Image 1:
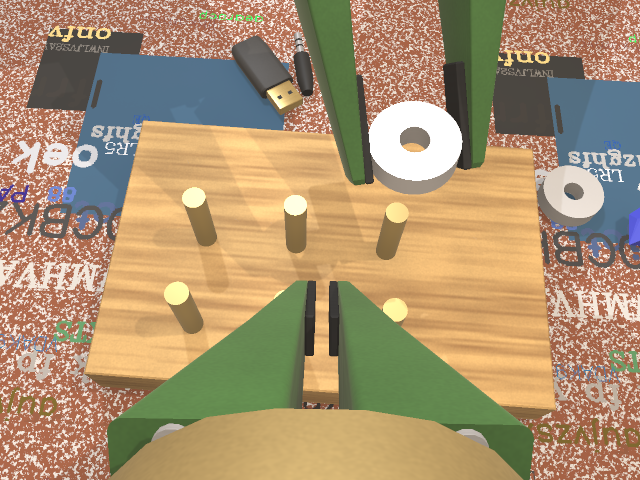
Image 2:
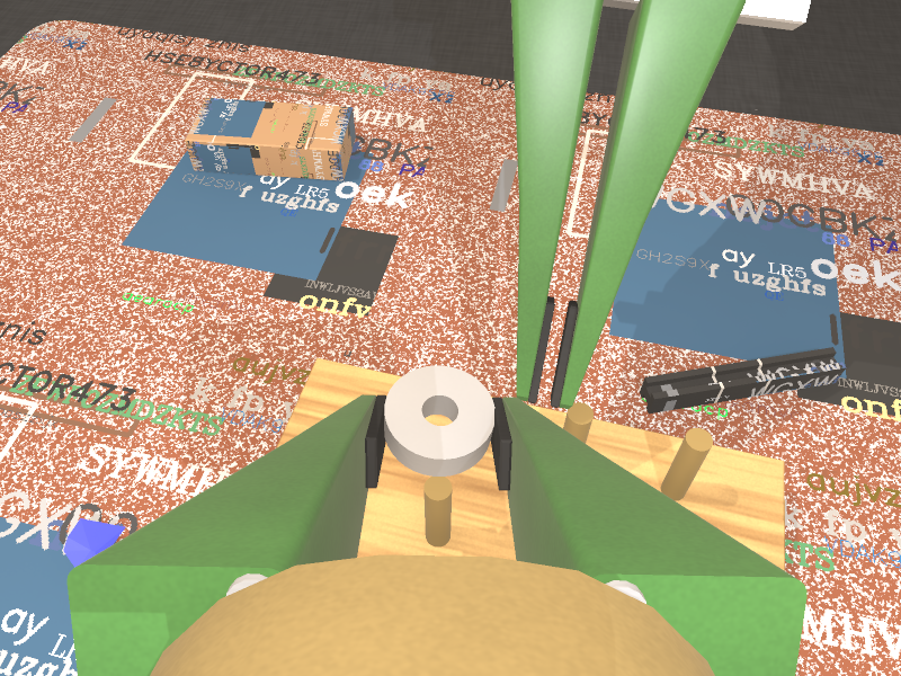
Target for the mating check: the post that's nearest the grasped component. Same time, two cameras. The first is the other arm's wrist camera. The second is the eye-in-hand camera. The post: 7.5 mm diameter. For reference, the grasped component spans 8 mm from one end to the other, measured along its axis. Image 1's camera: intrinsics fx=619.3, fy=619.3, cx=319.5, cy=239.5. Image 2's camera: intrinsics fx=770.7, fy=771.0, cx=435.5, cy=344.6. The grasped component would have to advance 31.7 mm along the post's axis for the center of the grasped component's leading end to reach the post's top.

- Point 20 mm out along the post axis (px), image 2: (437, 449)
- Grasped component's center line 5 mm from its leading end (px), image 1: (413, 145)
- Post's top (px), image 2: (438, 487)

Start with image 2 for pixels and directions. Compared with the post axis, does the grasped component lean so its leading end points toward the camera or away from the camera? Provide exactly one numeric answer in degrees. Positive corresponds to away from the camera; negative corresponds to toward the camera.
0
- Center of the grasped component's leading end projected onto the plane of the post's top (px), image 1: (396, 209)

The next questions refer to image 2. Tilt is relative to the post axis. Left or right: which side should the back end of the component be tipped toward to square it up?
Left

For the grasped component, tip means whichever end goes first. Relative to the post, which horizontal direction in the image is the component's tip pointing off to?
Left
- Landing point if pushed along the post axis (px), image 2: (437, 492)
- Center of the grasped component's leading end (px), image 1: (412, 155)
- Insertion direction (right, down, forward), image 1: [-0.03, 0.42, 0.91]
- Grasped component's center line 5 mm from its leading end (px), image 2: (439, 417)

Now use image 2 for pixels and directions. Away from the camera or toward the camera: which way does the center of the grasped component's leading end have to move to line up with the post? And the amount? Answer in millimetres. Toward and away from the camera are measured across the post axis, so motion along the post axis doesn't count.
1.3 mm away

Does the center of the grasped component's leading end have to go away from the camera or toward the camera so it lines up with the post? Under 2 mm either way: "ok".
ok
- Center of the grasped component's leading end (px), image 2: (437, 429)
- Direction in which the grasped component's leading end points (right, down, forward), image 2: [-0.07, 0.61, 0.79]
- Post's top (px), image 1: (397, 212)

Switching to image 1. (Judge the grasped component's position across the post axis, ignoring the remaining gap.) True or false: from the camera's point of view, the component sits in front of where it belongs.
False

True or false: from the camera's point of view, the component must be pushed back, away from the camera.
False
